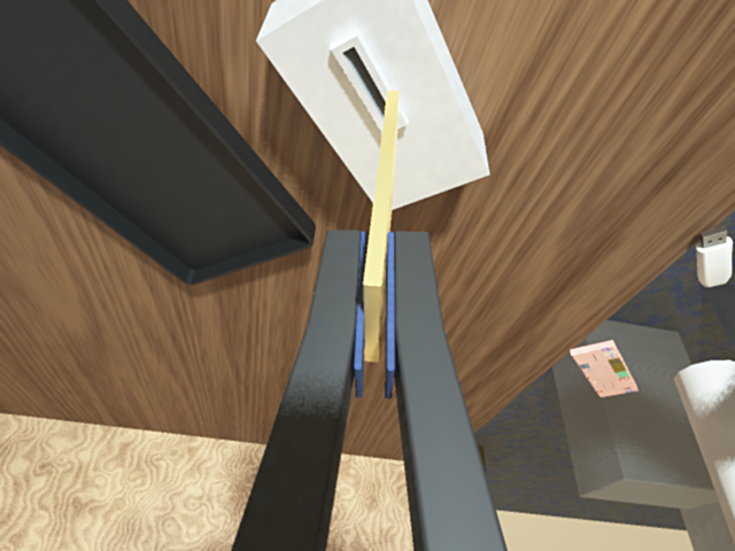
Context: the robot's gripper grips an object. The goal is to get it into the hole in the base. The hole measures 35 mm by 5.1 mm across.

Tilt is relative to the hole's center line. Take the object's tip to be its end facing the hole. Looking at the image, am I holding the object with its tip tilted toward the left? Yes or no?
No
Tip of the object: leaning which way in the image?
Right
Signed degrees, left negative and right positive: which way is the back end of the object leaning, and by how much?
-2°
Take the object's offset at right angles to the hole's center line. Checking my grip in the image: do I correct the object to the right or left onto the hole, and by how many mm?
Left, 8.3 mm
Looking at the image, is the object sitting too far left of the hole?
No
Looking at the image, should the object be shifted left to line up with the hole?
Yes
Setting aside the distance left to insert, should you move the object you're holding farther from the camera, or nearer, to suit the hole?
Farther
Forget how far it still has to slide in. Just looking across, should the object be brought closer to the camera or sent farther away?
farther away
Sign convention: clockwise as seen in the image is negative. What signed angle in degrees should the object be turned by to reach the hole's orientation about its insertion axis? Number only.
29
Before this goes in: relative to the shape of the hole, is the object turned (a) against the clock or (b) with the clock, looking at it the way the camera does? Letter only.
b
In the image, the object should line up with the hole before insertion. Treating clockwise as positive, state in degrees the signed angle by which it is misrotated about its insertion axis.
+29°
